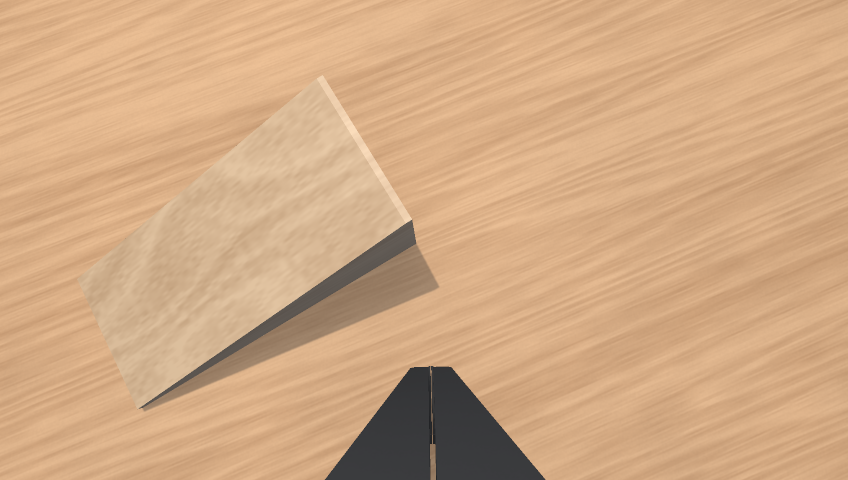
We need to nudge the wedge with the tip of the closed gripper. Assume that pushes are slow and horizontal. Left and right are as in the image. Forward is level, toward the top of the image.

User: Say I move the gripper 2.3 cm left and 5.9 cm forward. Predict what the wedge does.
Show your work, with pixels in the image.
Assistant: The push goes from (430, 370) to (362, 194).
In the image, it goes mostly up.
The center of mass is at (275, 232). Projected to the push's height, it's at (284, 237).
The push's line passes right of the center of mass.
Pushing up, right of the center of mass, turns it counterclockwise.
Answer: It slides, and turns counterclockwise by about 25° (seen from above).

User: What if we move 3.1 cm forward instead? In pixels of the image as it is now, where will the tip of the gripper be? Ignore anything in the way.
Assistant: (430, 275)

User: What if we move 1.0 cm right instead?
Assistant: (460, 370)
